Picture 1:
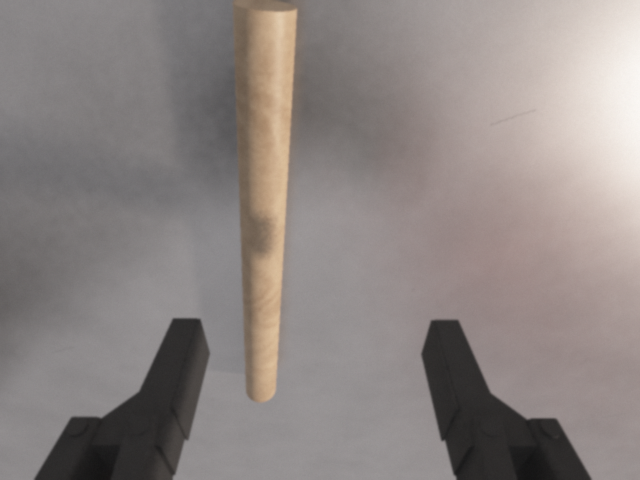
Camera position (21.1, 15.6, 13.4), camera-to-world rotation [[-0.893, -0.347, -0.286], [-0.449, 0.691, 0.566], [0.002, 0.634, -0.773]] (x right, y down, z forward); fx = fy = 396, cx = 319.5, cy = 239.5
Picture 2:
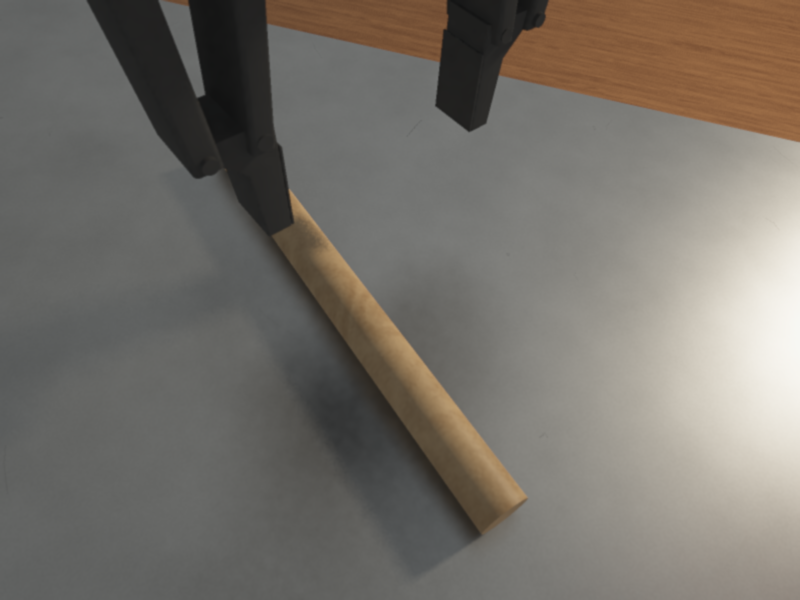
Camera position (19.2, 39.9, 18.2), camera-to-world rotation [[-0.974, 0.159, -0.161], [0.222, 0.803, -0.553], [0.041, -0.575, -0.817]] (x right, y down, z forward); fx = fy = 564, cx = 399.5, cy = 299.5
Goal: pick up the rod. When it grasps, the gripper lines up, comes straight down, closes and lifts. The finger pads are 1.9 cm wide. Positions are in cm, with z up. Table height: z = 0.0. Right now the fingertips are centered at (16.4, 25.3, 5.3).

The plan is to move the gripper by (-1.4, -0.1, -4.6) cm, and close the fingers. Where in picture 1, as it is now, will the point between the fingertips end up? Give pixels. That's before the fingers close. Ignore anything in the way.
(346, 256)

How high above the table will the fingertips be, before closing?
0.7 cm

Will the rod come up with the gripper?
No.
